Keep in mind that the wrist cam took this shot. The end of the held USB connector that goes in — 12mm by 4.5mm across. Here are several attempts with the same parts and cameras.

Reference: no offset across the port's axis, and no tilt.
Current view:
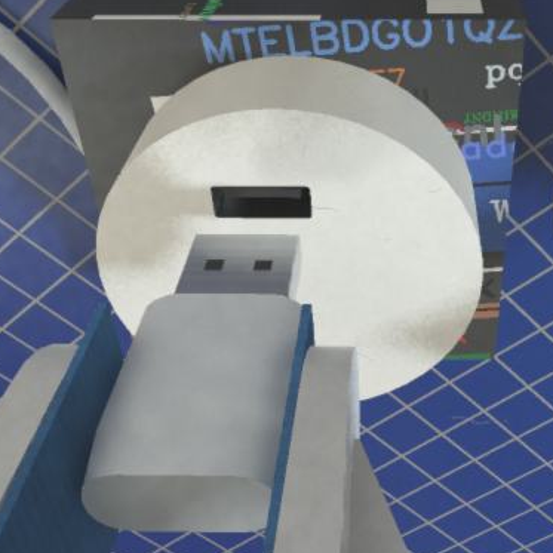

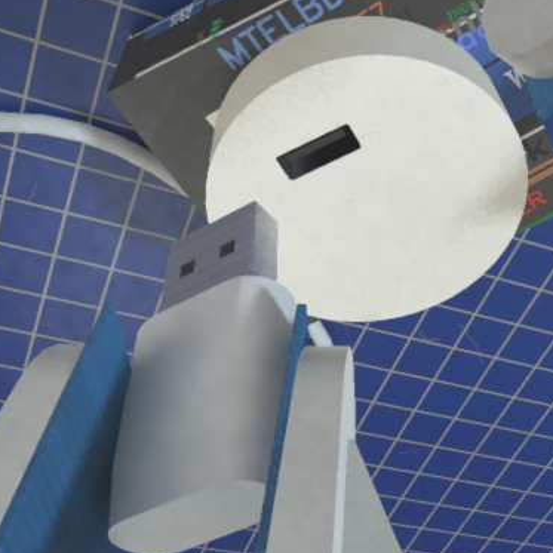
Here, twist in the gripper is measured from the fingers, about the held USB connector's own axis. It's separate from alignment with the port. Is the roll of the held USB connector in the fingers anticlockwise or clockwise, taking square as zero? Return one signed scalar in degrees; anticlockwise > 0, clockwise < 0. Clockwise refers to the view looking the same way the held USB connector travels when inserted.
30

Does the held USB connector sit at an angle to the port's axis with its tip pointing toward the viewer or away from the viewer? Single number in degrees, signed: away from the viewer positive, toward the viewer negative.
-9

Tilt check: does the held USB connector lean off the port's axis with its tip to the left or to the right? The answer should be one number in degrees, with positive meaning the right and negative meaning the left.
1

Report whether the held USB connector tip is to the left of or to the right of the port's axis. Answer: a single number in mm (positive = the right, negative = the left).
-12.0
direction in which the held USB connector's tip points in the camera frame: [-0.09, -0.66, 0.74]
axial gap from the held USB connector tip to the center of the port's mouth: 29.5 mm

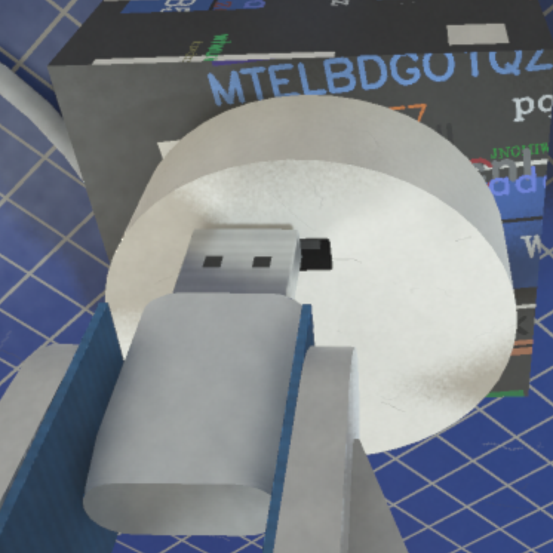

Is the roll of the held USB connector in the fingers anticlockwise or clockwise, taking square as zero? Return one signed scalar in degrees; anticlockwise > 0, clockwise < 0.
0

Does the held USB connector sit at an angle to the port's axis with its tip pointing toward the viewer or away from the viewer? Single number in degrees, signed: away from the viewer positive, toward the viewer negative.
-2

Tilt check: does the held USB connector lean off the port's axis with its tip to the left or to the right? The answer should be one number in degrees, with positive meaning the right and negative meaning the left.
-1

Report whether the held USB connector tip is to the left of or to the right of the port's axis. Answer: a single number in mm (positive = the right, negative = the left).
-3.8
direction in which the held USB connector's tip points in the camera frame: [0.01, -0.59, 0.81]
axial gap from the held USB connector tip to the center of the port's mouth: 0.7 mm

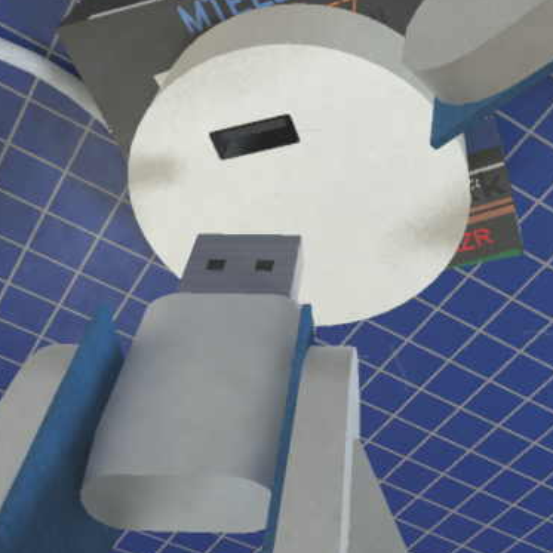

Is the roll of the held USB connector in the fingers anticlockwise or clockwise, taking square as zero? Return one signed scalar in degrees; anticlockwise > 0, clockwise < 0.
0

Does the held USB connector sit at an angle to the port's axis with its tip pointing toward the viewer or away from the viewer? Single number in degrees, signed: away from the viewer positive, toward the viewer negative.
0

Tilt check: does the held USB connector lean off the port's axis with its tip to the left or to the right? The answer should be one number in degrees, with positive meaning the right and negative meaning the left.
1

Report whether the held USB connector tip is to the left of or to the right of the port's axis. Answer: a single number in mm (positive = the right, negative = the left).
3.6
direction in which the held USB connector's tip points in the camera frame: [0.03, -0.55, 0.83]
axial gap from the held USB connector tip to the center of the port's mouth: 25.6 mm

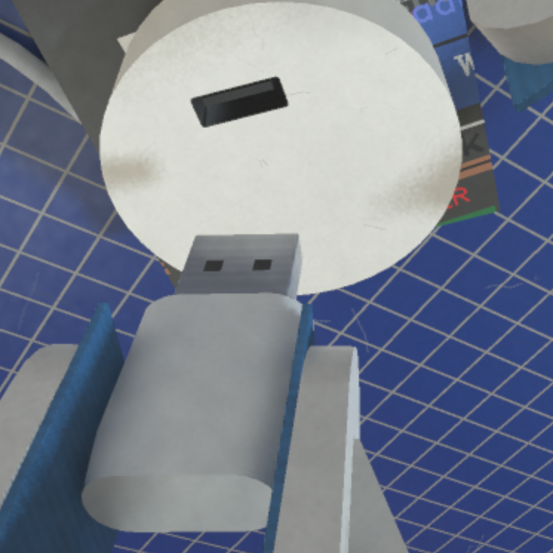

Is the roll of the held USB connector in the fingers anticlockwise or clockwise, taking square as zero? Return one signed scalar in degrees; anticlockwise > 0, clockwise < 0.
2

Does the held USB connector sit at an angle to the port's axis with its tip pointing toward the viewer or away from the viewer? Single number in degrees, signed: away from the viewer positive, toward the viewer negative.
2

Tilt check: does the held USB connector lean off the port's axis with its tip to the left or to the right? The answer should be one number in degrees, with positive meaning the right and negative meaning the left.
8

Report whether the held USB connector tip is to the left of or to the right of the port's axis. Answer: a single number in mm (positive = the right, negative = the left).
2.4
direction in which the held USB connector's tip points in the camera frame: [0.01, -0.55, 0.84]
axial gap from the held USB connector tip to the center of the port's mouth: 23.4 mm

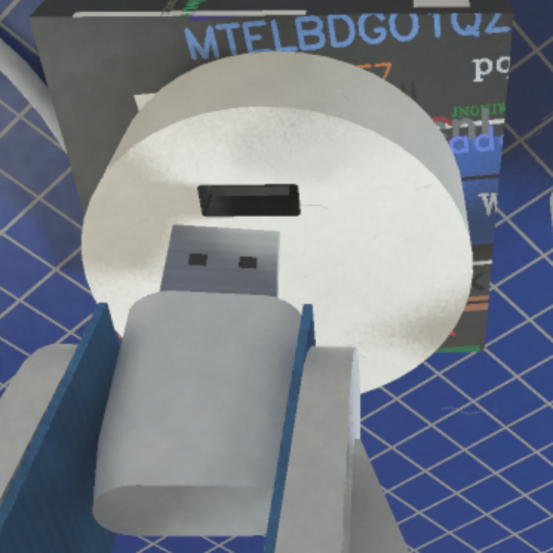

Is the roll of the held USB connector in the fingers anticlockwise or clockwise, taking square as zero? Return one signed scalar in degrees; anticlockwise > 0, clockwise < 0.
-10

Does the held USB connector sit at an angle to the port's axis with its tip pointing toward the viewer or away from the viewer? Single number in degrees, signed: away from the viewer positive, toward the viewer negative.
-1

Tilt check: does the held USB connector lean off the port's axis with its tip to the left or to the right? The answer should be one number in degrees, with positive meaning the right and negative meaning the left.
-5

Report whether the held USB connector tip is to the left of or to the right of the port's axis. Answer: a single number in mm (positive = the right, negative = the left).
-1.5
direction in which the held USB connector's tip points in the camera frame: [-0.09, -0.60, 0.79]
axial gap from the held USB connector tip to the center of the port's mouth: 8.7 mm
